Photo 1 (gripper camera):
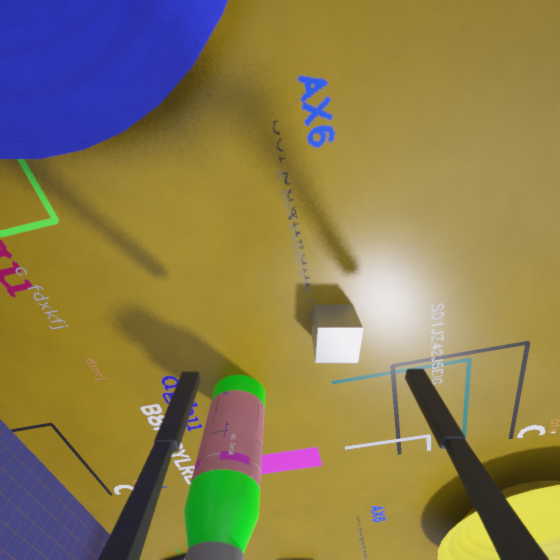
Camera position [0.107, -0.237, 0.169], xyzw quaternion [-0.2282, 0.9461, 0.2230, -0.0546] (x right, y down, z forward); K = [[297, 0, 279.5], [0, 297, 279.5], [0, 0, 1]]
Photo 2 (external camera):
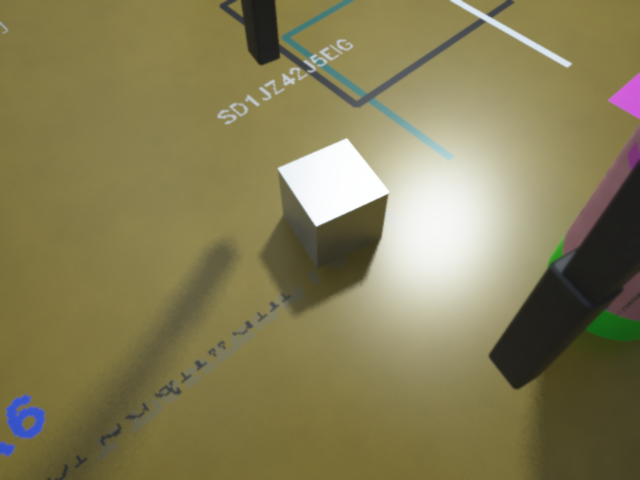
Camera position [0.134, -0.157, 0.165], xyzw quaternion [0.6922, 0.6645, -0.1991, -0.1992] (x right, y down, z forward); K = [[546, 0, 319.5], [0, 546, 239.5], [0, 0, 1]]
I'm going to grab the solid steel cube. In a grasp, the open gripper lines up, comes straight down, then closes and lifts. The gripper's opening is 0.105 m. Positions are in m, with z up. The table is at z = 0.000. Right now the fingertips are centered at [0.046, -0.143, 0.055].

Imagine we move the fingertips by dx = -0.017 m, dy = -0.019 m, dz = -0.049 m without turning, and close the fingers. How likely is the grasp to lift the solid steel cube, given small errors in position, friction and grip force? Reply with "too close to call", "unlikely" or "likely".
too close to call

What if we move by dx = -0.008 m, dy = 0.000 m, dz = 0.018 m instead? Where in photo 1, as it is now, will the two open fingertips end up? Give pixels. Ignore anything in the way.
[207, 409] and [433, 407]

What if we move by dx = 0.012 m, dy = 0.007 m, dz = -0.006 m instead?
[177, 369] and [374, 366]

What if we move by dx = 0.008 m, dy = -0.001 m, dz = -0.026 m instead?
[198, 338] and [378, 335]

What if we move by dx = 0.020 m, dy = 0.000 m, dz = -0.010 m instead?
[169, 350] and [368, 347]
